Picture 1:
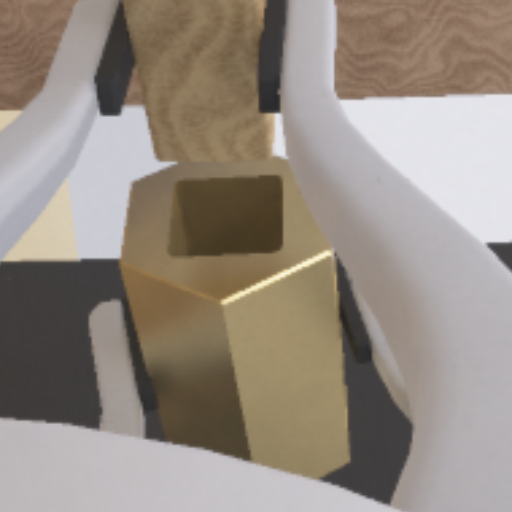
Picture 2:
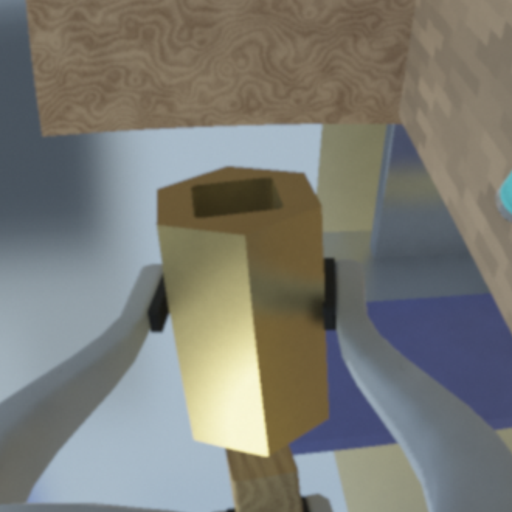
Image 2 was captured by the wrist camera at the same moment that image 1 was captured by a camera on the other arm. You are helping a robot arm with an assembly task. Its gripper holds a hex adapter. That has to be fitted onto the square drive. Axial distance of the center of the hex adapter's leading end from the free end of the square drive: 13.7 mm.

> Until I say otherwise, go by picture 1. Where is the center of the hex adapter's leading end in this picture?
(226, 215)
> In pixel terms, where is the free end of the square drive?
(217, 115)
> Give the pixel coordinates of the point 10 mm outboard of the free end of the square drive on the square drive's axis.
(225, 173)
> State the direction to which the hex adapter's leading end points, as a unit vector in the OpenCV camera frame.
[0.01, -0.80, -0.60]
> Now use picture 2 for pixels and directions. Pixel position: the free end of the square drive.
(260, 458)
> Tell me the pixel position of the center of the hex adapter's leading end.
(256, 405)
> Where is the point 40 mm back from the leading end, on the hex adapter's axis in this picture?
(235, 200)
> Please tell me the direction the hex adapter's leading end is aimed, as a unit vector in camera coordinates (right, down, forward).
[-0.03, 0.87, 0.50]
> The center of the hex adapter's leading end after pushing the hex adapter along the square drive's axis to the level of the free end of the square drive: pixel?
(263, 467)
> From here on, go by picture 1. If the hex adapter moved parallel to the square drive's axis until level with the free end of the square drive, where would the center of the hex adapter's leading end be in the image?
(214, 138)
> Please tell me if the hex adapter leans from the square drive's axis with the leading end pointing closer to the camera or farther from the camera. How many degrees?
farther, 10°
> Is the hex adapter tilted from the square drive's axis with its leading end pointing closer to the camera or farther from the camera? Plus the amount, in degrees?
farther, 10°
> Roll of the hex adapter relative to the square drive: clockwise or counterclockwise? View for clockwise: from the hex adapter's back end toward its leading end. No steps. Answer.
clockwise
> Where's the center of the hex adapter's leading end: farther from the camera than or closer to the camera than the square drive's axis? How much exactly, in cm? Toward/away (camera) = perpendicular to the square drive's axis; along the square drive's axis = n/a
closer, 0.32 cm
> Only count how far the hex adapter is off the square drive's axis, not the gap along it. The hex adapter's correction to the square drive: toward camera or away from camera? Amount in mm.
Away from camera, 3.2 mm.
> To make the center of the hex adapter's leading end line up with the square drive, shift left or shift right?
right
